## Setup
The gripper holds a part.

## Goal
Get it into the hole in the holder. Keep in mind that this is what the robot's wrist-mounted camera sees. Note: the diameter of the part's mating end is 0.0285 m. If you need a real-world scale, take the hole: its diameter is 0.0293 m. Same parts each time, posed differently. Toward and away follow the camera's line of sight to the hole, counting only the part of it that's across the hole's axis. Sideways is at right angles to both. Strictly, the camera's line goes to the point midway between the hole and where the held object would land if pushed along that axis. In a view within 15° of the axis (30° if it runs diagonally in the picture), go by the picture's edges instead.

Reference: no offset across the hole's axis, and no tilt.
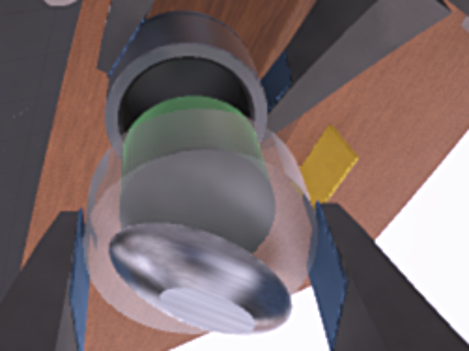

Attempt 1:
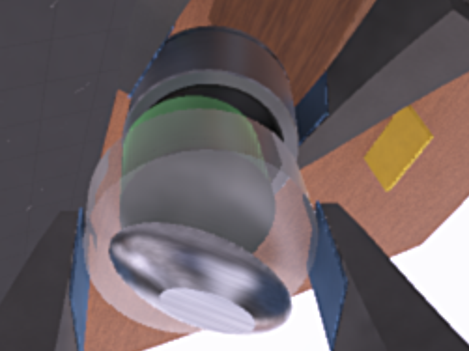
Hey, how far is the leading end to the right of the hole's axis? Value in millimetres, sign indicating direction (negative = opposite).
-3.8
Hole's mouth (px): (209,149)
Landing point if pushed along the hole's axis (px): (191,149)
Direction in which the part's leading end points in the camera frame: [0.00, -0.57, 0.82]

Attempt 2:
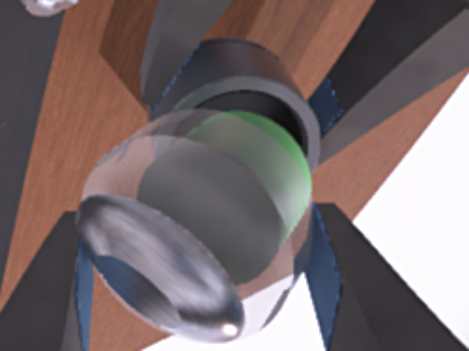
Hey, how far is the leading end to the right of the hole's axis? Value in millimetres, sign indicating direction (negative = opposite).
0.1
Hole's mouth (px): (239,154)
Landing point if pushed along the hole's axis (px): (239,153)
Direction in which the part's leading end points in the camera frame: [0.48, -0.41, 0.78]

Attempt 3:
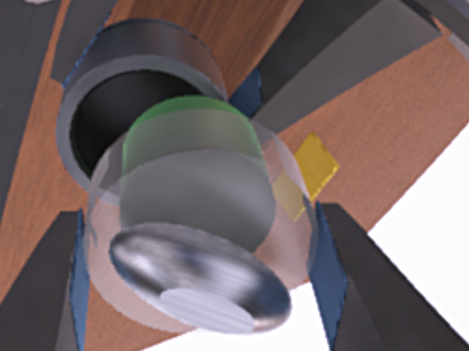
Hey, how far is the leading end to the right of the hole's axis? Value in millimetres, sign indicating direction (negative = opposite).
9.3
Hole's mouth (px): (144,138)
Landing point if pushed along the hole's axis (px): (190,149)
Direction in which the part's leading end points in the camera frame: [0.00, -0.57, 0.82]

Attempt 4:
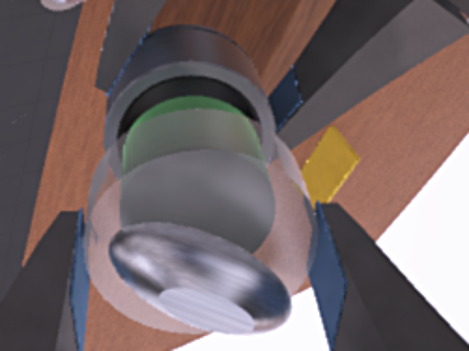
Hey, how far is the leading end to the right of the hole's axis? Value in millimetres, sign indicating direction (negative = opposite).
0.0
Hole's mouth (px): (190,141)
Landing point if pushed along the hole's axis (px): (189,141)
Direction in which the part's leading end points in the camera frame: [0.00, -0.57, 0.82]
